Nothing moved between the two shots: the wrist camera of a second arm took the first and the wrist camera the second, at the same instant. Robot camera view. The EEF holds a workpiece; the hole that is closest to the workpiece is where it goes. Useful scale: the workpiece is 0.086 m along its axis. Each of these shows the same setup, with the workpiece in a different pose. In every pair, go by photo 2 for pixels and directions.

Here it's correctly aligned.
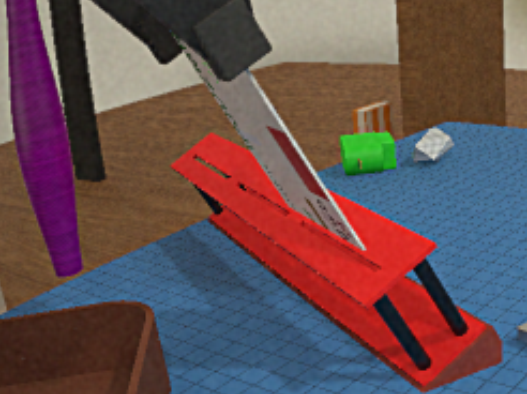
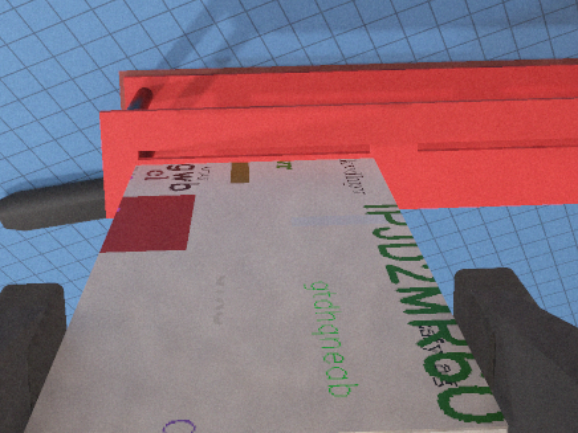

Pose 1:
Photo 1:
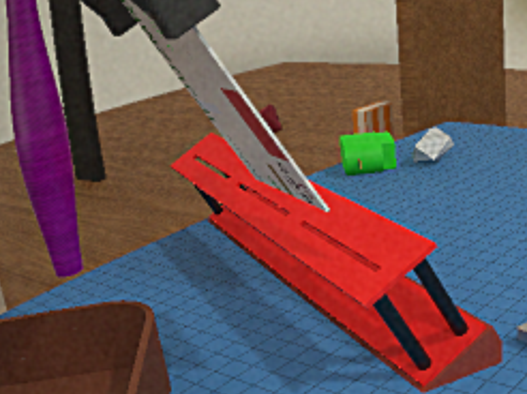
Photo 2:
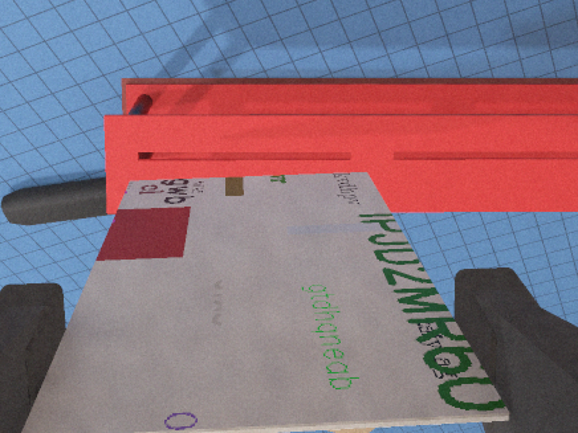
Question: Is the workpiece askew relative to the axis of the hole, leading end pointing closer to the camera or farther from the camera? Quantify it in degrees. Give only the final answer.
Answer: Farther, 2°

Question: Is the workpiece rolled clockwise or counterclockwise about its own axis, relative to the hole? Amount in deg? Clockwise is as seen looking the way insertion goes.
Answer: Counterclockwise, 2°

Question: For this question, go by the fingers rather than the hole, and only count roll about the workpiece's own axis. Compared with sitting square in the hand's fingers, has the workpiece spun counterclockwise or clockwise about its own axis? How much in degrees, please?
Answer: 0°

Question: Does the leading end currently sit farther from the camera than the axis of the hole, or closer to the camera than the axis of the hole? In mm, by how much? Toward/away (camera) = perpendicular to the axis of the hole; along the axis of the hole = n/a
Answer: Closer, 3 mm

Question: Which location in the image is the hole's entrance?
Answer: [244, 156]

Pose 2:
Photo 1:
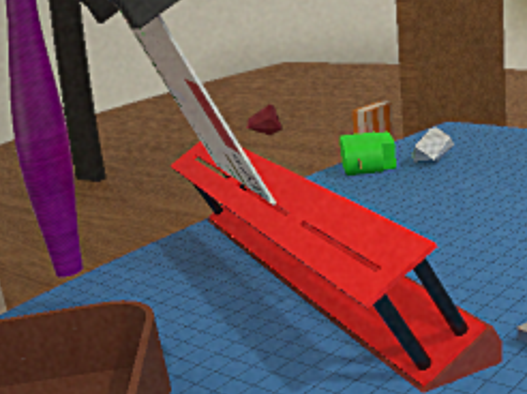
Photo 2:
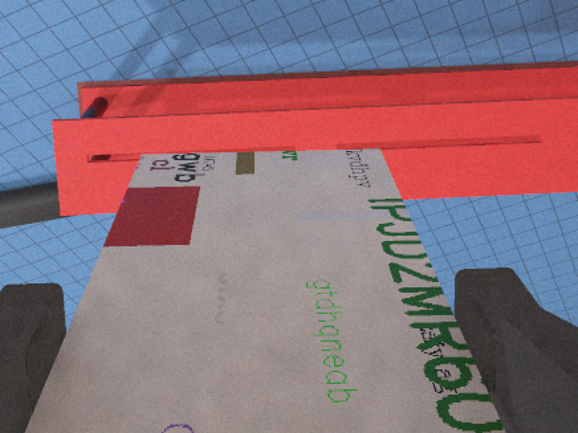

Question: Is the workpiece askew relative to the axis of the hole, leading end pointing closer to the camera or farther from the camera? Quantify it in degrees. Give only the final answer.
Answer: Closer, 2°

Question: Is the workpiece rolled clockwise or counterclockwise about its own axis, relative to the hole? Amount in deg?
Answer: Clockwise, 1°

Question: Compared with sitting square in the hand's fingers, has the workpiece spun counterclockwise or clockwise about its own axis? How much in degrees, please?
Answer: 0°

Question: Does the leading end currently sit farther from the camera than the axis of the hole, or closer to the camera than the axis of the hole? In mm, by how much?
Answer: Closer, 12 mm

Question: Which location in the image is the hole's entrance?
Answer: [191, 154]

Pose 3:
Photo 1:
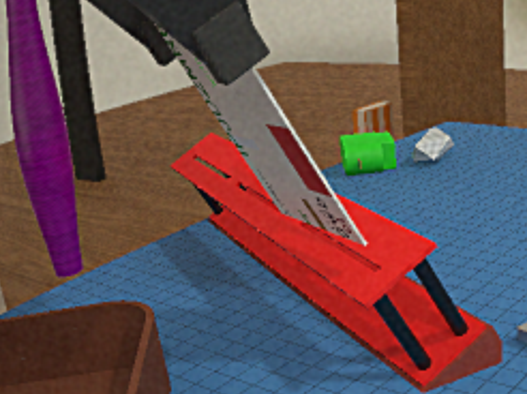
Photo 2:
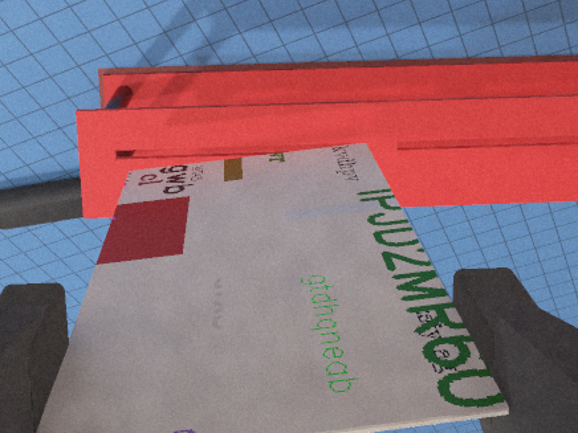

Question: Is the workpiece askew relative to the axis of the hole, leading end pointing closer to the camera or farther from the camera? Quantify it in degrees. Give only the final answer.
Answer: Closer, 1°

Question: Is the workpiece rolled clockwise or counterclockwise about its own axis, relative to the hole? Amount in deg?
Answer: Counterclockwise, 5°

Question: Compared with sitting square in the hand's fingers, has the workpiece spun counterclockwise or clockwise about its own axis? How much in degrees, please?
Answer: Counterclockwise, 5°

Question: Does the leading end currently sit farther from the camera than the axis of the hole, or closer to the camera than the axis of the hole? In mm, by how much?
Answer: 0 mm

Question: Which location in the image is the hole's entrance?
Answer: [233, 151]
